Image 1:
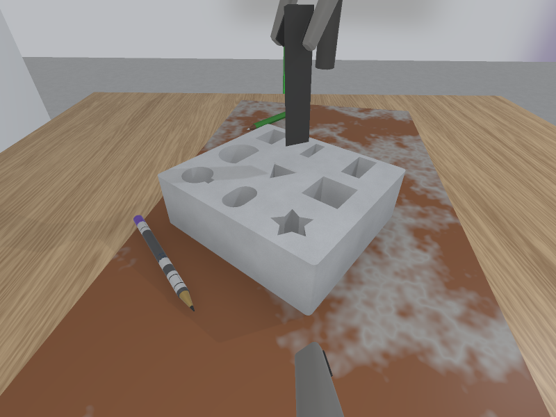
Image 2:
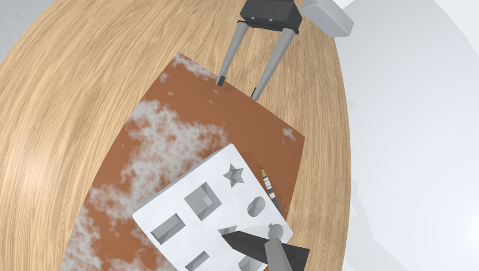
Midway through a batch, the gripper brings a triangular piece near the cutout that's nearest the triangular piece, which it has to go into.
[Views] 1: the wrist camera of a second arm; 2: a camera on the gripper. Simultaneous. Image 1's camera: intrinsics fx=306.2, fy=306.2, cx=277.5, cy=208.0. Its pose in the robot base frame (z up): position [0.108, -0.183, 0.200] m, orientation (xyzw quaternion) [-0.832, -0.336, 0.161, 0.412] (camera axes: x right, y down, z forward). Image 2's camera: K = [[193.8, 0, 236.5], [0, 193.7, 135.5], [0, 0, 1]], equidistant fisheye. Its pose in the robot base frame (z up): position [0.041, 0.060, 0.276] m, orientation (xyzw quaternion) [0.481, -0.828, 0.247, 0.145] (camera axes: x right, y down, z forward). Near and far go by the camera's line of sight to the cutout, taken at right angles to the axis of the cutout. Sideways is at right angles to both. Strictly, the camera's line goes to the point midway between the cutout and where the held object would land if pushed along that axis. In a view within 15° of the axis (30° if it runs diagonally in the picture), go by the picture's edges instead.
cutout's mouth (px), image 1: x=280, y=170
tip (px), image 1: x=294, y=141
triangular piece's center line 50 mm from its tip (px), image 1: x=294, y=81
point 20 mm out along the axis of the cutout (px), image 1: x=280, y=151
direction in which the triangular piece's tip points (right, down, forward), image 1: [0.02, 0.80, 0.60]
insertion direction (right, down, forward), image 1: [-0.01, 0.79, 0.61]
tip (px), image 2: x=230, y=238
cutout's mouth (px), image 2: x=229, y=233
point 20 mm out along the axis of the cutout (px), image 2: x=236, y=236
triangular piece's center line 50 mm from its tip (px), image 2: x=258, y=249
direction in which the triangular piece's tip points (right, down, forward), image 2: [-0.50, 0.24, 0.83]
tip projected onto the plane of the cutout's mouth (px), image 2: x=220, y=233
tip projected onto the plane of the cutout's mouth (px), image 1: x=293, y=169
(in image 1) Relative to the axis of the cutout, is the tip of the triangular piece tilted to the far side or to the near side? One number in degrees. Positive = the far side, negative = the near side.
-1
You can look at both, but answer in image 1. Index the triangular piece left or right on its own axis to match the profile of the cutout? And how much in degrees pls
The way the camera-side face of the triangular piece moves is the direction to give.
left, 1 degree
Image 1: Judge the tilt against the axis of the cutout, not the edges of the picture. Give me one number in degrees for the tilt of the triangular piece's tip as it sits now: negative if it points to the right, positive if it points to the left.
-2°
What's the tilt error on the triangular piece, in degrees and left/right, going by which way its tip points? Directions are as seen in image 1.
2° right
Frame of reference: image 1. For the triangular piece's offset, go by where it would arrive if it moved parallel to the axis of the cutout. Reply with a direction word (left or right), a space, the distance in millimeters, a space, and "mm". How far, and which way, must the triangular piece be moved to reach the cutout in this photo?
left 11.7 mm
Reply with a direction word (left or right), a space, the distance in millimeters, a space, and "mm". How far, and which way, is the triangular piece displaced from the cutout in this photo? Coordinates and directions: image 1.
right 11.7 mm
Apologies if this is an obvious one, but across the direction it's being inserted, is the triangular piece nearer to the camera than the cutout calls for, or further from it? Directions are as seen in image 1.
further
